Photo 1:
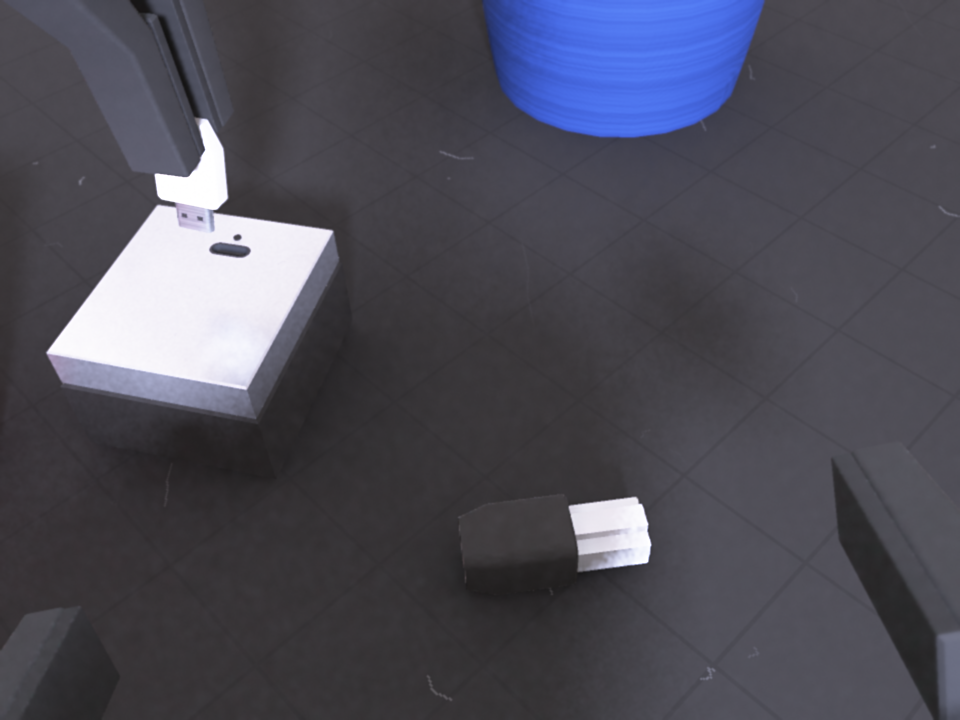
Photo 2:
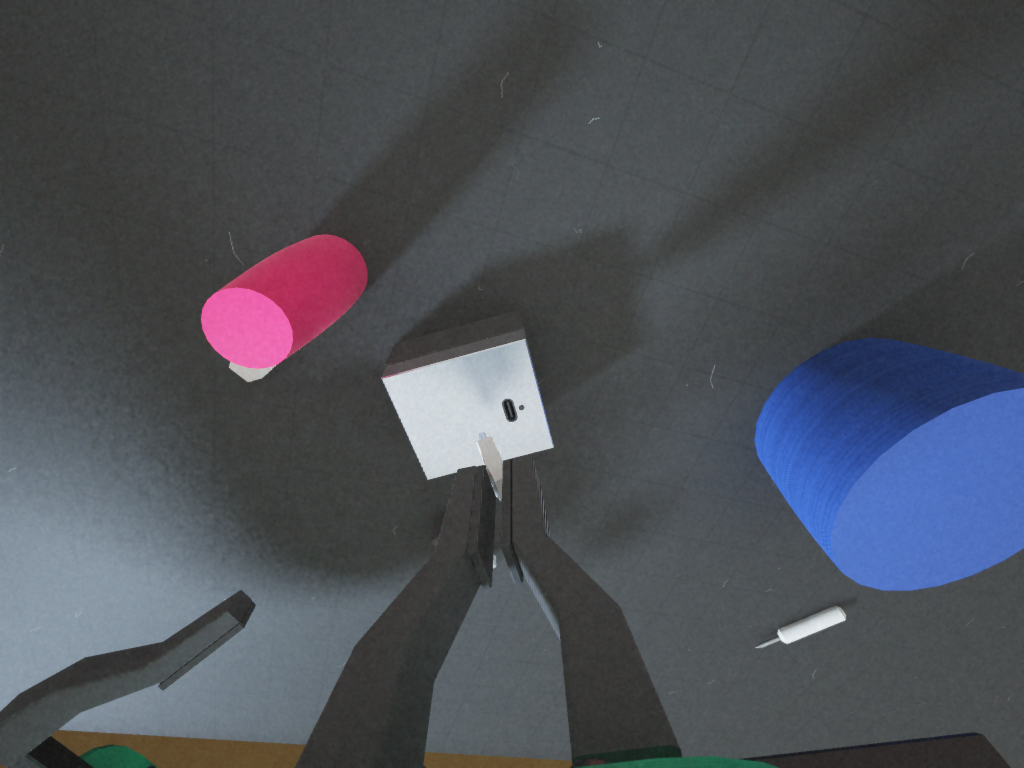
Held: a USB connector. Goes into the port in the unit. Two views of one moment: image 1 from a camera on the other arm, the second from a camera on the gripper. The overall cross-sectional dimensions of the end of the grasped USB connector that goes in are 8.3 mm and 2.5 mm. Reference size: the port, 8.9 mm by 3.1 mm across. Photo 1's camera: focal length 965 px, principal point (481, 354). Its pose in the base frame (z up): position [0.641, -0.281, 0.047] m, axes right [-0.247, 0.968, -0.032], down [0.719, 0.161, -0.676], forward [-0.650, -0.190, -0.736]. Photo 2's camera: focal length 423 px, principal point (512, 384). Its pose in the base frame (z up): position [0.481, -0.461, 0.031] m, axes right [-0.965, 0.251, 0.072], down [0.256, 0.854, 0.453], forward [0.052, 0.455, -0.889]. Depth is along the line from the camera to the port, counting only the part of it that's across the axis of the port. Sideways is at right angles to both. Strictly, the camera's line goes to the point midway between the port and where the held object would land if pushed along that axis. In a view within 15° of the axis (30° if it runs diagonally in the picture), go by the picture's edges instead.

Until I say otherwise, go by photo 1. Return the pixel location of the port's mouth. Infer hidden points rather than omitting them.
(229, 250)
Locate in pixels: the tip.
(196, 228)
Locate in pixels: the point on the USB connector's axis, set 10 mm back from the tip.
(191, 186)
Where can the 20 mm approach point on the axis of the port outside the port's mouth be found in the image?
(209, 180)
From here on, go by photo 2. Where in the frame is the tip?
(484, 441)
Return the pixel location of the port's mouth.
(509, 410)
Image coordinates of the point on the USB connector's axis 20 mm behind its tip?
(499, 480)
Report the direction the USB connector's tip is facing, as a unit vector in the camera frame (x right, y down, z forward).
[-0.28, -0.44, 0.85]
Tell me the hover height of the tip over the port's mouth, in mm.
14.8 mm
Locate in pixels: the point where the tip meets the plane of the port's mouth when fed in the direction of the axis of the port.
(483, 418)
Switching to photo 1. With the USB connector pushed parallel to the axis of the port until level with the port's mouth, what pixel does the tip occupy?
(213, 278)
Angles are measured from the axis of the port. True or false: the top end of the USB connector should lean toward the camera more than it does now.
True
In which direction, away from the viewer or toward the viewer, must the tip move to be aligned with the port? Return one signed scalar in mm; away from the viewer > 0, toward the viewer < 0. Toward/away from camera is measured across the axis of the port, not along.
8.2
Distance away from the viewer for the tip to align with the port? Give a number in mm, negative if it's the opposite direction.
8.2
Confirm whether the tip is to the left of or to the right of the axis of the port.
Left
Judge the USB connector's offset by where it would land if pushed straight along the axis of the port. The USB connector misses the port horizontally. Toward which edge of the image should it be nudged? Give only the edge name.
right
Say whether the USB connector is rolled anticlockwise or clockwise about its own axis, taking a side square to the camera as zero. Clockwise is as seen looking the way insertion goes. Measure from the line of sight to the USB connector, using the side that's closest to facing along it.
Clockwise
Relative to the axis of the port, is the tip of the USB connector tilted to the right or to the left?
Left
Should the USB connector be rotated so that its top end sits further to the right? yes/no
no
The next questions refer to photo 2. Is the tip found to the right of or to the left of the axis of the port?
Left
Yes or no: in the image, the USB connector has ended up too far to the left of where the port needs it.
Yes
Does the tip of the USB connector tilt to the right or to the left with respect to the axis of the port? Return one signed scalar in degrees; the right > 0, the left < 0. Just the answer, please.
-12
